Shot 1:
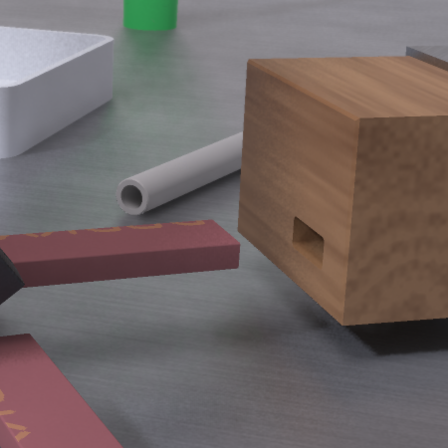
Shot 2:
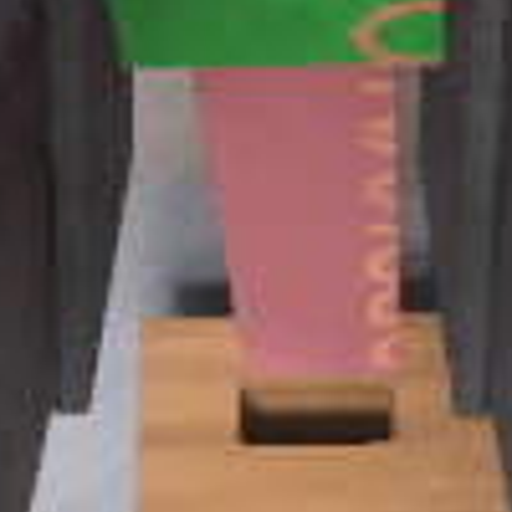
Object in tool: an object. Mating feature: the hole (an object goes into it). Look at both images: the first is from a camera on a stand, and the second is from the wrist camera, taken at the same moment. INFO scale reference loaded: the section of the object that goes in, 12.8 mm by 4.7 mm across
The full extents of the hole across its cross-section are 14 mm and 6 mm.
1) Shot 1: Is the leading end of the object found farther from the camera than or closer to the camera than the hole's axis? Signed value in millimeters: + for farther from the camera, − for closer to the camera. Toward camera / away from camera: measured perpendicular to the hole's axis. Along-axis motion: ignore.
0
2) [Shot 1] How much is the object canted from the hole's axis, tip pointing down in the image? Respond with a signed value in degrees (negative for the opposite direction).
-1
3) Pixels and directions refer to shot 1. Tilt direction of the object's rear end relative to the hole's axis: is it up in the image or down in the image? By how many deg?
1° down
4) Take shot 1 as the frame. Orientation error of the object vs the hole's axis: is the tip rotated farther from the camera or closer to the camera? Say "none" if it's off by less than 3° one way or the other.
Farther
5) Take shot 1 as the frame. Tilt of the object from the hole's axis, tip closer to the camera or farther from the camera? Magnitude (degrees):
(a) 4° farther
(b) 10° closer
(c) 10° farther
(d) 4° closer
a
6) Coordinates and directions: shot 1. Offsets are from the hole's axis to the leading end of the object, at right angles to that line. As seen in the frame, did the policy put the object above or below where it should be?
Above
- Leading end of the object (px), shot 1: (224, 243)
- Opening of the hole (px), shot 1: (307, 242)
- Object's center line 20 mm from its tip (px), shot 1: (117, 252)
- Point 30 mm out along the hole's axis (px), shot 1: (146, 251)
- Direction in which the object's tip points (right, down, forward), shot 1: [0.94, -0.07, 0.33]
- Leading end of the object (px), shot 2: (323, 348)
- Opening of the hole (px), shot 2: (316, 413)
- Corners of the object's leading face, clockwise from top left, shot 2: (246, 323), (400, 321), (401, 374), (245, 376)
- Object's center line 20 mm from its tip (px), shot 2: (312, 240)
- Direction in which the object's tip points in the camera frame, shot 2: [0.05, 0.52, 0.85]
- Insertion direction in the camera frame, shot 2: [-0.03, 0.52, 0.85]
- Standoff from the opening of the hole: 16 mm
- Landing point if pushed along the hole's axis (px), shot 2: (316, 420)
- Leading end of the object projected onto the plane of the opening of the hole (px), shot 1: (308, 238)
